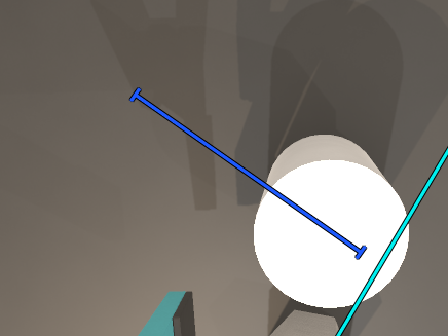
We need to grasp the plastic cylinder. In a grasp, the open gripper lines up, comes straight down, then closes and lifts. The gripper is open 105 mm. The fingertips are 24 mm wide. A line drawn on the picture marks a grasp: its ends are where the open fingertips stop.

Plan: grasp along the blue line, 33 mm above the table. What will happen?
A finger hits the plastic cylinder on the way in.
